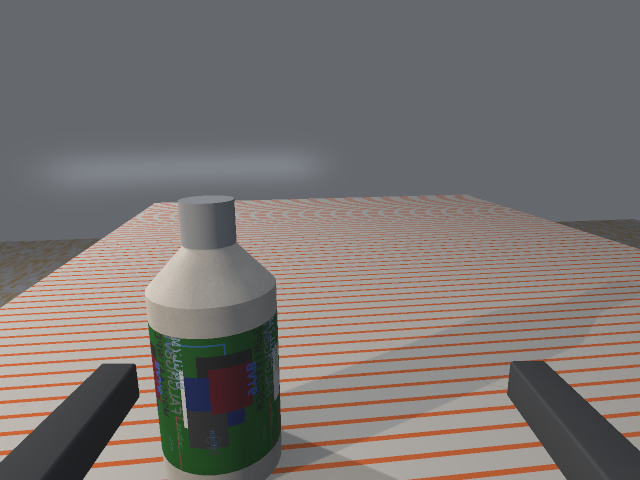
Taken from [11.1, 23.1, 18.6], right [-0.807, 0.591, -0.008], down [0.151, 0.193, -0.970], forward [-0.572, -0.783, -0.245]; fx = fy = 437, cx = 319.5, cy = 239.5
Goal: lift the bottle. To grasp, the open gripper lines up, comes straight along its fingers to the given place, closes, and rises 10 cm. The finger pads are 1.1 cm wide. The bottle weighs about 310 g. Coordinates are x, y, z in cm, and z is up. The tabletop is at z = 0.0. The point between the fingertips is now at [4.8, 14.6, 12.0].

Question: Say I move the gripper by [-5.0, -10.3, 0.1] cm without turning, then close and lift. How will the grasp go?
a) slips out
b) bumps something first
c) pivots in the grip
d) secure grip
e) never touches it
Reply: b

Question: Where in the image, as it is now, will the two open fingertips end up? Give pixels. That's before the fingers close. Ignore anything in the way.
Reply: [184, 259] and [378, 258]

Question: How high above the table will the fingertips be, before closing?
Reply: 12.1 cm

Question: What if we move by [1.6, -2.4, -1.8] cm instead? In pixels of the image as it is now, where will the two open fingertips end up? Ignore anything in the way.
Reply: [68, 416] and [400, 414]

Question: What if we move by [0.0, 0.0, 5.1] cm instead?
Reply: [114, 193] and [529, 190]
